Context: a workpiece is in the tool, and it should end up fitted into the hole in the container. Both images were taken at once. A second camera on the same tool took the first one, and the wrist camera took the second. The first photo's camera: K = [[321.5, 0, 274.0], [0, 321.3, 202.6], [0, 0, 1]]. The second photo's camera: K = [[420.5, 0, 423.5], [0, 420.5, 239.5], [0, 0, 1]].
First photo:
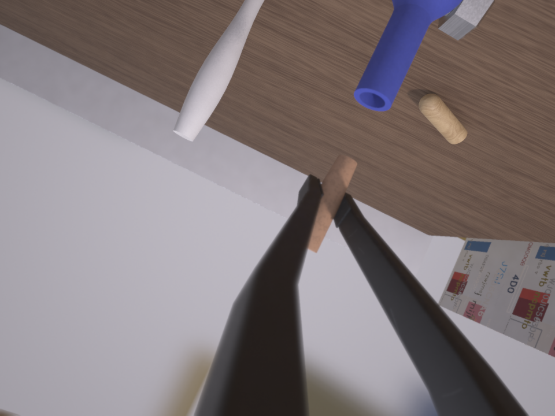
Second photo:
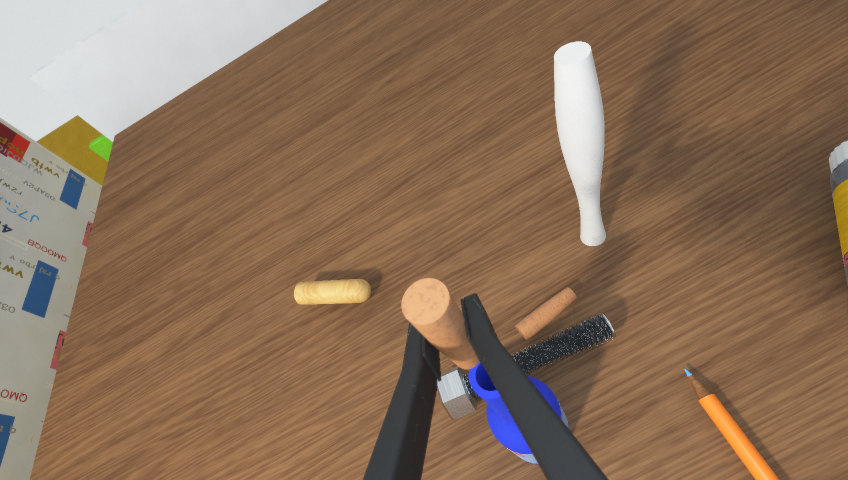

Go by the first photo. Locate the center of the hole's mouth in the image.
(372, 100)

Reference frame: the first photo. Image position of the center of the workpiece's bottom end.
(347, 160)

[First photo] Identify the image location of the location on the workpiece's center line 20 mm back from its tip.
(326, 201)

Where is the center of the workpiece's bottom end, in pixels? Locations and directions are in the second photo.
(467, 355)

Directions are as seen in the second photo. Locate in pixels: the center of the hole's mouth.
(490, 374)

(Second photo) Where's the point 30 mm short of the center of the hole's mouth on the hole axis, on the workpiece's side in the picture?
(467, 346)

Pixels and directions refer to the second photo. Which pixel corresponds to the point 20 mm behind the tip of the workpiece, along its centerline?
(449, 332)

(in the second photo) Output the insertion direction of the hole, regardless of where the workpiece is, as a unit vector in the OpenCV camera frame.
[0.37, 0.54, 0.76]

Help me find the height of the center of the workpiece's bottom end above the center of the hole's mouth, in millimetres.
30

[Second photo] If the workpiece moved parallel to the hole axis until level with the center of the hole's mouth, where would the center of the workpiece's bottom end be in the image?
(490, 381)

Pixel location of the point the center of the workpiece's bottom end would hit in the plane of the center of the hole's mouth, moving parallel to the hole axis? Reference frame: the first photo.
(376, 99)

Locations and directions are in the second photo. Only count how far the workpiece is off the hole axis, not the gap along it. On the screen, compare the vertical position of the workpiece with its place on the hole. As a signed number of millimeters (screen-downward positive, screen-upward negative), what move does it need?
-3 mm

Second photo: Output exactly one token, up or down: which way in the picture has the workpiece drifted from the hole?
down

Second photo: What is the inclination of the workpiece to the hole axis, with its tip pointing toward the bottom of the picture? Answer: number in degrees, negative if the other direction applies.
-1.0

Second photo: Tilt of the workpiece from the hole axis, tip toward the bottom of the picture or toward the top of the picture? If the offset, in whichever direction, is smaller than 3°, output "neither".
neither

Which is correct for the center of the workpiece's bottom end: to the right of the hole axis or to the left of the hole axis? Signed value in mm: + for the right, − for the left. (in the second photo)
0

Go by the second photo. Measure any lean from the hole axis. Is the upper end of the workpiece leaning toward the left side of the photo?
No

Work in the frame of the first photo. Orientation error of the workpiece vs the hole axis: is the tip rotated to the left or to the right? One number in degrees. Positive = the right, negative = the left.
1.7

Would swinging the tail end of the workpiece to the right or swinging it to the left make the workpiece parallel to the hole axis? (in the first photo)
Right
